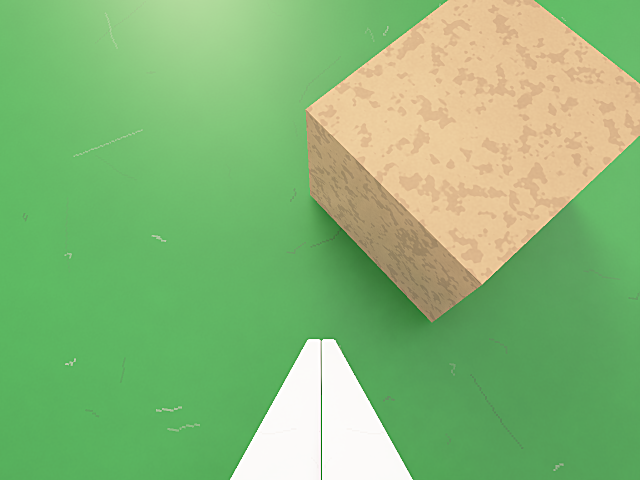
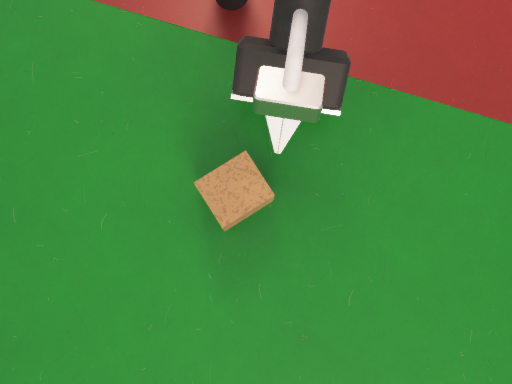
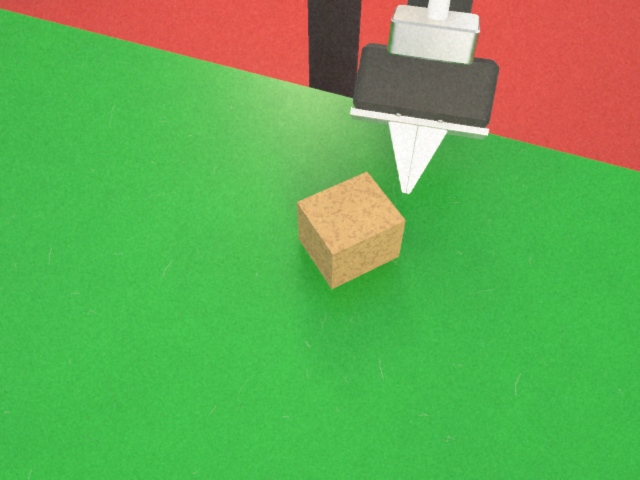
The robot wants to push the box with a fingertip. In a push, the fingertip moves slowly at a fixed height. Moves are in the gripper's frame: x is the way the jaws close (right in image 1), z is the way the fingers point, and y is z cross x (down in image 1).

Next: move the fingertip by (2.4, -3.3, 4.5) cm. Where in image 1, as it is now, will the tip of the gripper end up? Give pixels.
(402, 154)

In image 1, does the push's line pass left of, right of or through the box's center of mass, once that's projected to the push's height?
Left of it

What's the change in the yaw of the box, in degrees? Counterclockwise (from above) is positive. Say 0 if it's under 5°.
-16
